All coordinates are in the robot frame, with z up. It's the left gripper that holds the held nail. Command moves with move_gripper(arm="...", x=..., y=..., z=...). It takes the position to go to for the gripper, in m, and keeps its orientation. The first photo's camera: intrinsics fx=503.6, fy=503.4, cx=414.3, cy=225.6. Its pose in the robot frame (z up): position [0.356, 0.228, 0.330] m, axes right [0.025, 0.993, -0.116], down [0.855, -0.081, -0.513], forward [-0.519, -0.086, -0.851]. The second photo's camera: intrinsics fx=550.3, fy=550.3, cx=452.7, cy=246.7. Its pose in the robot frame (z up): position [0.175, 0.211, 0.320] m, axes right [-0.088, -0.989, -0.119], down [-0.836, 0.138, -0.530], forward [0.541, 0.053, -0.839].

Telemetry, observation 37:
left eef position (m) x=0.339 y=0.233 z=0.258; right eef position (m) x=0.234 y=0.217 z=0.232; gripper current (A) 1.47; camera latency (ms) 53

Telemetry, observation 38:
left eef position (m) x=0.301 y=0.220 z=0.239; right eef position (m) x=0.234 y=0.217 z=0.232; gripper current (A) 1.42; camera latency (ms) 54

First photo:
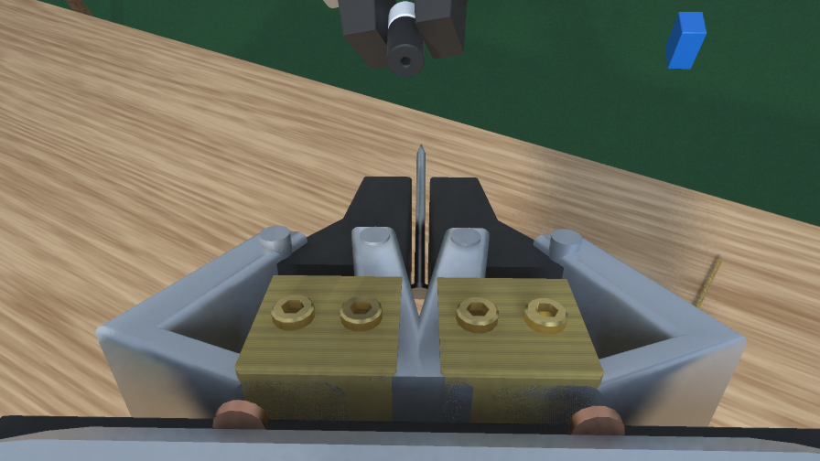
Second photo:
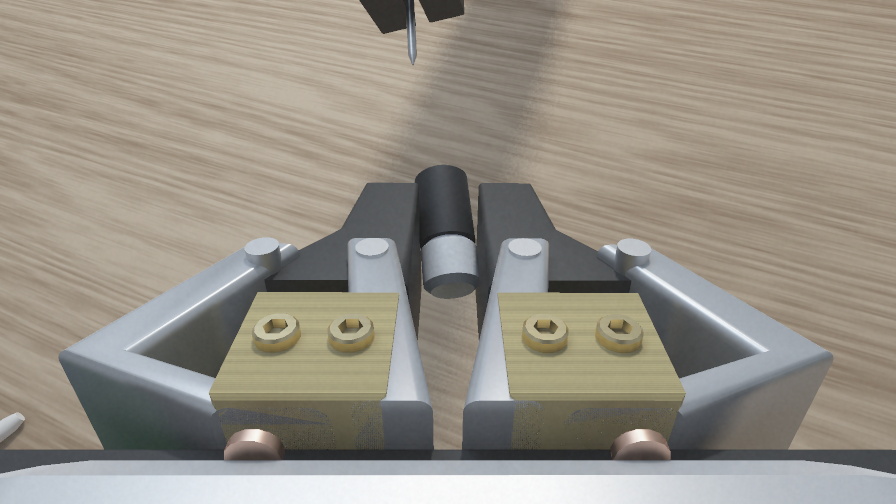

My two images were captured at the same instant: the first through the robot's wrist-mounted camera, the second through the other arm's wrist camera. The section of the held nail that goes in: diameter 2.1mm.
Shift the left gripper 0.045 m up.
move_gripper(arm="left", x=0.301, y=0.220, z=0.284)
